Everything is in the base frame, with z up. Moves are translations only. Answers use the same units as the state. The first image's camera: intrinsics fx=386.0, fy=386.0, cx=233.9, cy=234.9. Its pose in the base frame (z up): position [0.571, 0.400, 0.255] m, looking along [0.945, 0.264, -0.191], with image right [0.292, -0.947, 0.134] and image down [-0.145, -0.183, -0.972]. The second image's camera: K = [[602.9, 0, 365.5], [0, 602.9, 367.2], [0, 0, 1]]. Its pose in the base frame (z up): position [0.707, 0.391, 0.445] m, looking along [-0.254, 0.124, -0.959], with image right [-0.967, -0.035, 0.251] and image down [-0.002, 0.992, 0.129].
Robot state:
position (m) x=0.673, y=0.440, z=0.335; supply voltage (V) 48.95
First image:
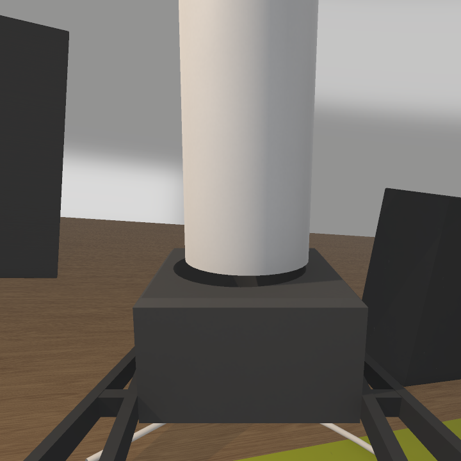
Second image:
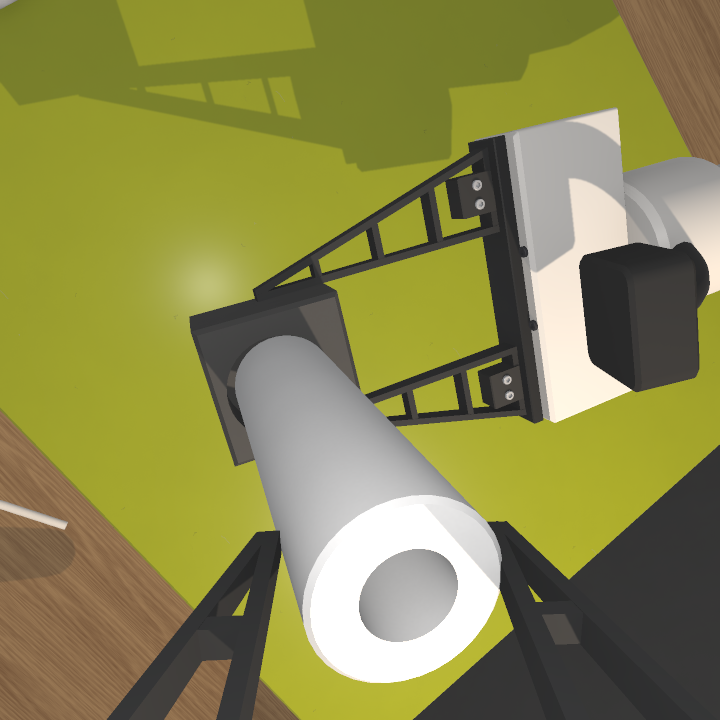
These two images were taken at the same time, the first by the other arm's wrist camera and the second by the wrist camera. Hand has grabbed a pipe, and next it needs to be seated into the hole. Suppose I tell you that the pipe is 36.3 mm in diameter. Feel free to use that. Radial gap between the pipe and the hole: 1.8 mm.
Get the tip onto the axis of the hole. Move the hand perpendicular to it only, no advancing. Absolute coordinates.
x=0.674, y=0.442, z=0.335
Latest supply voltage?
48.95 V
